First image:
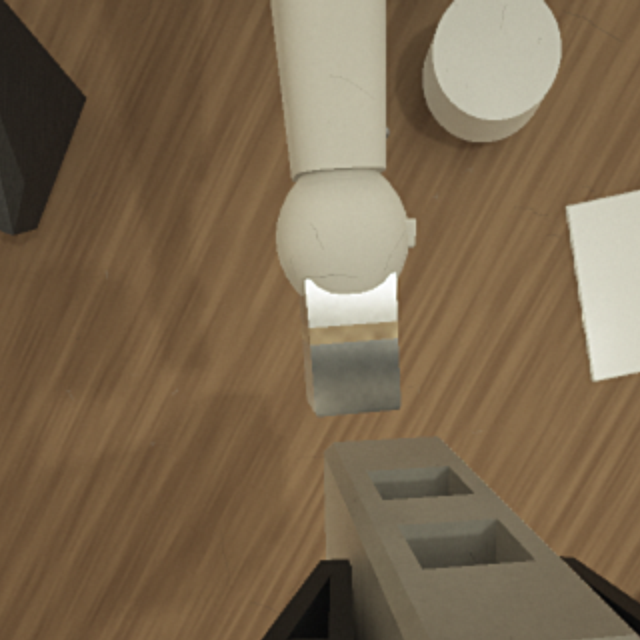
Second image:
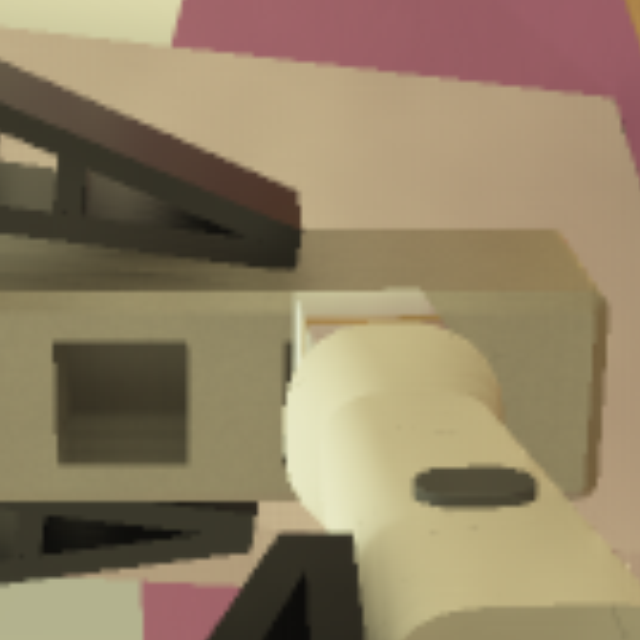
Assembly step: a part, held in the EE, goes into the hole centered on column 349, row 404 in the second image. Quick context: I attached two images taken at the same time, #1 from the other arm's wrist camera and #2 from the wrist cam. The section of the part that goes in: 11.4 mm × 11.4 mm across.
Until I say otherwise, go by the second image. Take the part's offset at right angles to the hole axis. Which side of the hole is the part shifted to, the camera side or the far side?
The camera side, 9.5 mm.
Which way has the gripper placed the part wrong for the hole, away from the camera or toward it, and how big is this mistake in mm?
Toward the camera, 9.5 mm.
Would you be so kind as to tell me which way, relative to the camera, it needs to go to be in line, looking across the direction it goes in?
Away from the camera
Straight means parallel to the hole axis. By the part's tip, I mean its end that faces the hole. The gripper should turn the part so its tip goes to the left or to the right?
So the tip goes to the right.
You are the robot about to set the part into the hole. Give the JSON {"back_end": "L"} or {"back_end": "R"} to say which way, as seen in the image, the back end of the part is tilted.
{"back_end": "R"}
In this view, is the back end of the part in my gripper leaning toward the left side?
No
